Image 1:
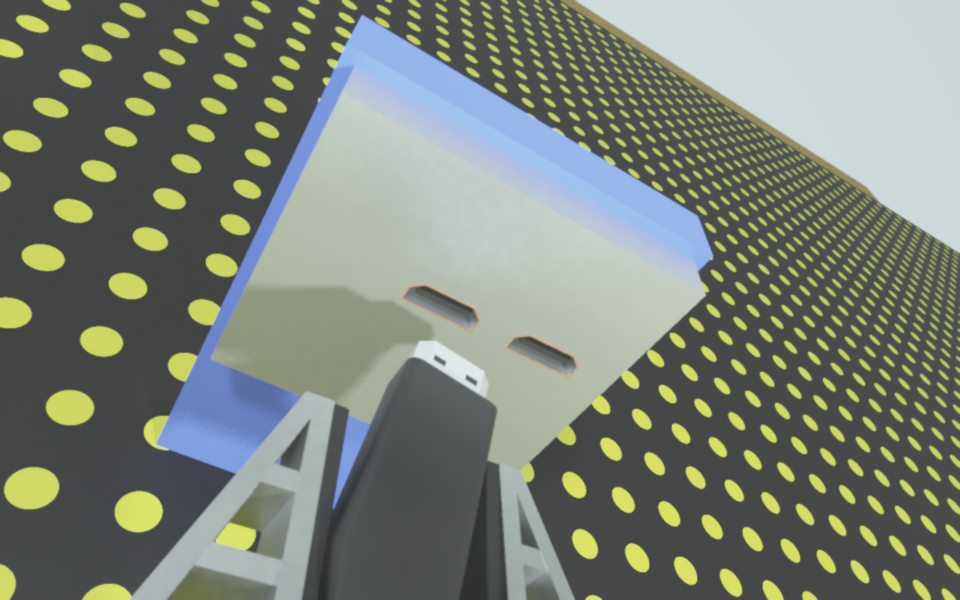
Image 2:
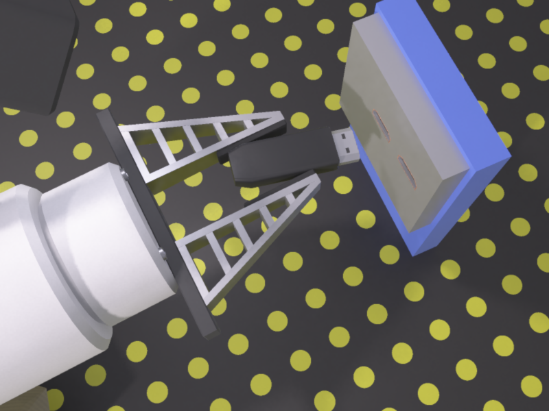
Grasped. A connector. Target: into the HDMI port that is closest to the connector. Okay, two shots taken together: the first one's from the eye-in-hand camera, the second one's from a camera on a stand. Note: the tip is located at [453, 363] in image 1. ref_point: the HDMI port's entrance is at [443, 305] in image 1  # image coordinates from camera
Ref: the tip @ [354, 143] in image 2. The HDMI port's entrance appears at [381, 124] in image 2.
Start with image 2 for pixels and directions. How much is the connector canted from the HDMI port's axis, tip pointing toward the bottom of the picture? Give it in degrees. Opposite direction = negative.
+10
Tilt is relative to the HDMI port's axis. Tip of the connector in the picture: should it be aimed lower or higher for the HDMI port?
higher
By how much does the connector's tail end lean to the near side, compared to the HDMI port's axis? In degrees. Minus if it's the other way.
0
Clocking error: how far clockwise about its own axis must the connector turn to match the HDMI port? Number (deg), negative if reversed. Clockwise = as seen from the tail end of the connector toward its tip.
-2
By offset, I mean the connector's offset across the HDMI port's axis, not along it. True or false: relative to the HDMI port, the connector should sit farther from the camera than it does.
True
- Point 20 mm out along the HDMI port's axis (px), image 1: [433, 385]
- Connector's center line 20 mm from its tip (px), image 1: [427, 444]
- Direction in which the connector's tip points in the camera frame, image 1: [0.15, -0.51, 0.85]
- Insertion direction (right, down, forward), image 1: [0.04, -0.63, 0.78]
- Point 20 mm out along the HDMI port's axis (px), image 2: [336, 143]
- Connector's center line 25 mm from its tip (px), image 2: [294, 156]
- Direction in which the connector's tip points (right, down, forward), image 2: [0.97, -0.21, 0.13]
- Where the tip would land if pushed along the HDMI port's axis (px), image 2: [385, 130]
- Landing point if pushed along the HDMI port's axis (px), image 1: [458, 312]
